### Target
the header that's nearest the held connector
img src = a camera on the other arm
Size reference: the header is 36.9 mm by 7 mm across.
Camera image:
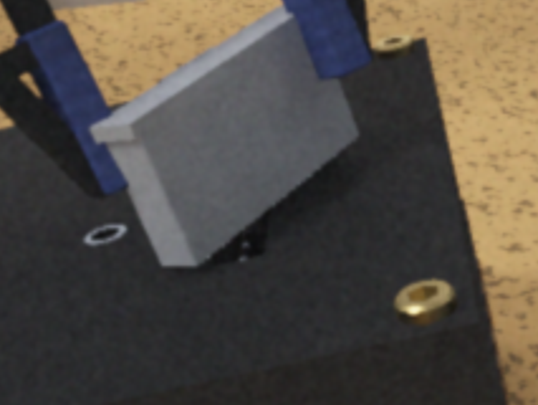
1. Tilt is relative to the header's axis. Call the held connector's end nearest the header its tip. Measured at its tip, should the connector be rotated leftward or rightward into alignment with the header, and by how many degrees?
Leftward, 6°
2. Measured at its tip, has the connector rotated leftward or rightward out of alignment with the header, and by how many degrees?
Rightward, 6°
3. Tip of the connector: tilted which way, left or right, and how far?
6° to the right
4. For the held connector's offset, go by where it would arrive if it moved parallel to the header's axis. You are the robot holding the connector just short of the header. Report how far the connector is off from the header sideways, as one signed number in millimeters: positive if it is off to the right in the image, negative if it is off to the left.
+2.9 mm
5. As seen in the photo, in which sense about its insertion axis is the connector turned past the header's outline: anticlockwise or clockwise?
clockwise
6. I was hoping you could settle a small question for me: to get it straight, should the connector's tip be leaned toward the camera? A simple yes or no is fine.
No
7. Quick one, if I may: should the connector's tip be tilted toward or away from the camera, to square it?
Away
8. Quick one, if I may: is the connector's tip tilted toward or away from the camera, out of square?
Toward
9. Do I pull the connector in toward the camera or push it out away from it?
Push it out away from the camera, 5.1 mm.
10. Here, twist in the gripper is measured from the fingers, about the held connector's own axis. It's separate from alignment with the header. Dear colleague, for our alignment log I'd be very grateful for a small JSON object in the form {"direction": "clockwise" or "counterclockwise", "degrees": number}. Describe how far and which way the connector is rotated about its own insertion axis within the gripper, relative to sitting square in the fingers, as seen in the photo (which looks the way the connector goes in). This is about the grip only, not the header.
{"direction": "counterclockwise", "degrees": 24}
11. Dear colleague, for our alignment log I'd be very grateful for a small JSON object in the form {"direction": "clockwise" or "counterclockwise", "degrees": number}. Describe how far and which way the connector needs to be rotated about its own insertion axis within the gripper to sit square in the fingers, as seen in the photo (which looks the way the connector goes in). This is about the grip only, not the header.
{"direction": "clockwise", "degrees": 24}
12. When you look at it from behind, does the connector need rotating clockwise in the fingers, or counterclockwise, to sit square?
clockwise
